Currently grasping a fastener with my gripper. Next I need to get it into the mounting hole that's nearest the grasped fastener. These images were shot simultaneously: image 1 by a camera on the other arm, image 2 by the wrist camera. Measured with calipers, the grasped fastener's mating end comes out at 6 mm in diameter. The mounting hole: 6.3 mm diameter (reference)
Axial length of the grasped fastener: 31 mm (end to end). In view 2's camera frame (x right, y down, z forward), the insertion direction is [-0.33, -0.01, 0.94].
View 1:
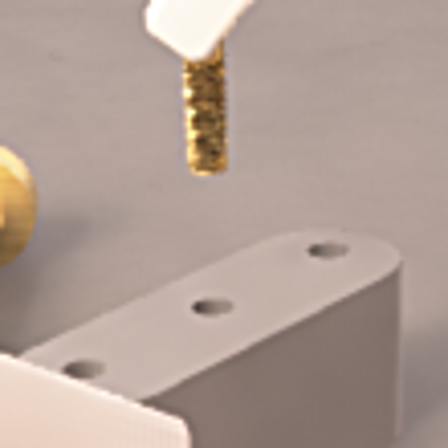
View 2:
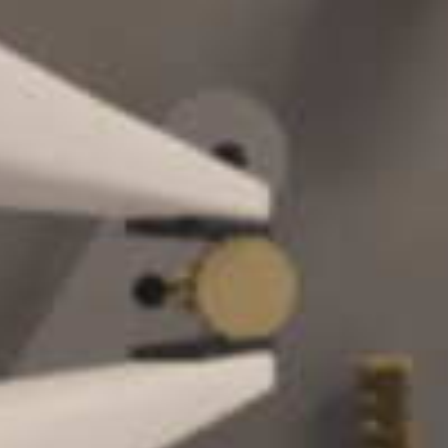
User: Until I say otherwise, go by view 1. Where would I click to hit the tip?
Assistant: (208, 168)
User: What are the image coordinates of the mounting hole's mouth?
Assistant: (213, 306)
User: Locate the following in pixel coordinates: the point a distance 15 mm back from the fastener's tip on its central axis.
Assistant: (204, 64)
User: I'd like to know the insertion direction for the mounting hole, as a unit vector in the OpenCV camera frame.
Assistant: [0.04, 0.87, 0.48]
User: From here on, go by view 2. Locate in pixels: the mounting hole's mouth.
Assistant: (150, 291)
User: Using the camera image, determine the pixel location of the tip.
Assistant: (183, 290)
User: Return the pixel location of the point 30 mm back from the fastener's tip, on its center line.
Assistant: (243, 288)
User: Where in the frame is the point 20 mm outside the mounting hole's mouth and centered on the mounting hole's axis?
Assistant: (182, 290)
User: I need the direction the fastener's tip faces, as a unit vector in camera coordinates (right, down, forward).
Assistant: [-0.33, 0.00, 0.94]
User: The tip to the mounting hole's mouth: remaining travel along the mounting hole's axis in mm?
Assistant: 21.0 mm
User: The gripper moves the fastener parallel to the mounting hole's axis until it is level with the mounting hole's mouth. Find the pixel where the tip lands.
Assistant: (150, 291)
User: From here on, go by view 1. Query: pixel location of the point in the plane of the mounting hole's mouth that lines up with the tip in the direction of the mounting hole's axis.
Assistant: (213, 306)
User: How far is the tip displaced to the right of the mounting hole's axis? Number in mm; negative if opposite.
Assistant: 0.0
